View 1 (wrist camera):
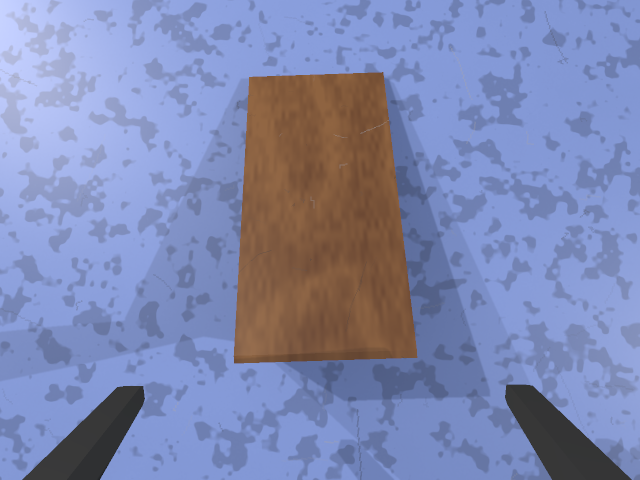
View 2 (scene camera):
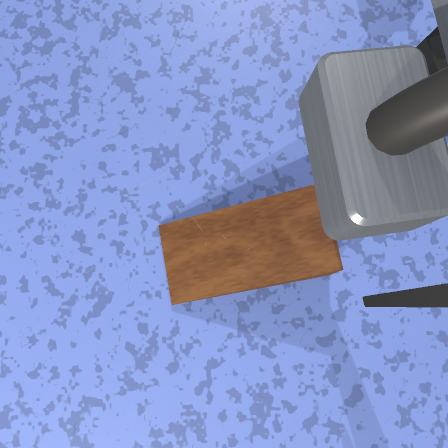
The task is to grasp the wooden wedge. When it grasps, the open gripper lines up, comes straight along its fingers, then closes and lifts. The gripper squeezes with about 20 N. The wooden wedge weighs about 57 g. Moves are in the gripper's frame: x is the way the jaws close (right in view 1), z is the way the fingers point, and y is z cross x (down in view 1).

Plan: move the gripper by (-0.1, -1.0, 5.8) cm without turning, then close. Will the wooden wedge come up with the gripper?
Yes

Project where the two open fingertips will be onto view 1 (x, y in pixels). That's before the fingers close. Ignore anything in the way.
(203, 267) and (436, 266)

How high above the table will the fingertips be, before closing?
0.7 cm
